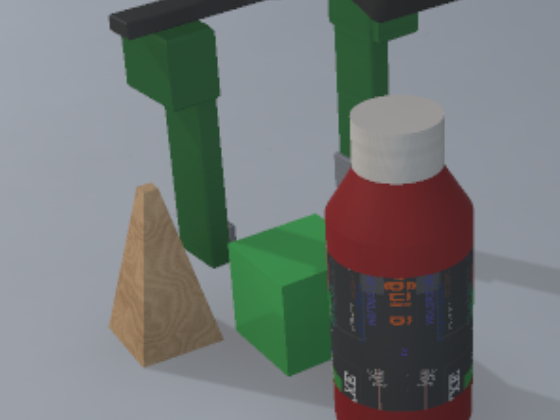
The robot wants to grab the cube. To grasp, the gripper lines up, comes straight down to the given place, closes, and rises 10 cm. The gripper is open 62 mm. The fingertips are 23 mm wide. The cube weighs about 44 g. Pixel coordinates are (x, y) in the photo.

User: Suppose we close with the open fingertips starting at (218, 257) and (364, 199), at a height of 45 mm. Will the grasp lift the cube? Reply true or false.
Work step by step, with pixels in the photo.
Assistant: Way in: clear.
Between the pads: nothing. They close 8 mm short of it.
Answer: false
